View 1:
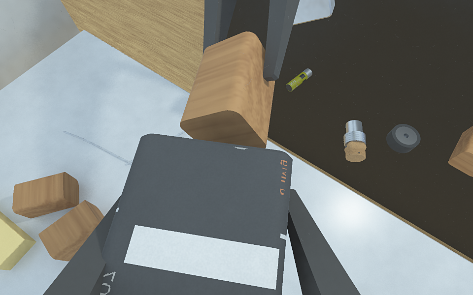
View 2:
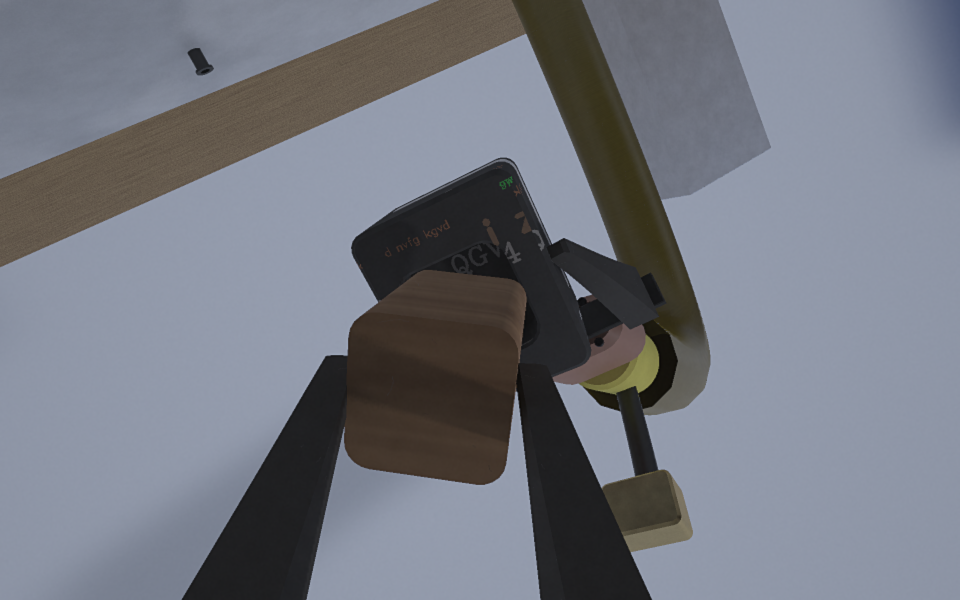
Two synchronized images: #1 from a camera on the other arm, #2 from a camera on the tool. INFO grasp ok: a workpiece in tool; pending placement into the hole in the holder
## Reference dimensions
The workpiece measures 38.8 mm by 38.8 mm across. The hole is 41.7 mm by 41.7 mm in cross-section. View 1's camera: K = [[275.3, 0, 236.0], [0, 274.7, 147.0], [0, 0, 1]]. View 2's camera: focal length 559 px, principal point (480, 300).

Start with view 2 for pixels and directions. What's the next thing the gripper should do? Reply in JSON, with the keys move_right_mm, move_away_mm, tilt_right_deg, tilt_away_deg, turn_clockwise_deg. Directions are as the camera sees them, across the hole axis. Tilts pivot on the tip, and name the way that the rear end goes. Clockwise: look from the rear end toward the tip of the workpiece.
{"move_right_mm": -0.2, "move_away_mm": -0.3, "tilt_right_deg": 4, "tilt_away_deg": 5, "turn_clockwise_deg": -31}
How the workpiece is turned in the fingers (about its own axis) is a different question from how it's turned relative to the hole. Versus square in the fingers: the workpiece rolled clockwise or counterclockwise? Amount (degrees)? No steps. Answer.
Clockwise, 2°
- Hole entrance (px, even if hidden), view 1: (216, 170)
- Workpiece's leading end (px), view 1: (223, 136)
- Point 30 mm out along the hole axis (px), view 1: (226, 121)
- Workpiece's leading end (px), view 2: (463, 331)
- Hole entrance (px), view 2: (469, 310)
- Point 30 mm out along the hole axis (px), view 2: (460, 342)
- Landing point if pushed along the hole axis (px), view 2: (469, 311)
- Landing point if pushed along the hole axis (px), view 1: (216, 170)
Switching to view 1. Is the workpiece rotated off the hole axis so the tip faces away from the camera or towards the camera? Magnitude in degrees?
Towards, 6°
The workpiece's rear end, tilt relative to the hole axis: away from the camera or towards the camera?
Away
